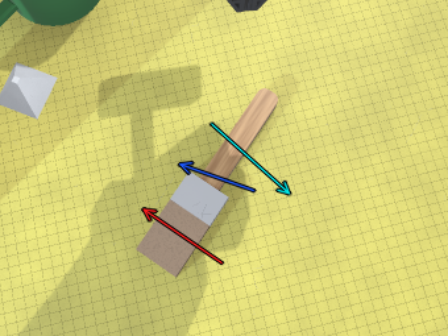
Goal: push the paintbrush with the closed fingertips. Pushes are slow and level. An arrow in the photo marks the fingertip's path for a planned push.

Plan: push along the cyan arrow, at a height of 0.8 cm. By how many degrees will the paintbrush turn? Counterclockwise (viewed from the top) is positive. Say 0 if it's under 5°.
-46
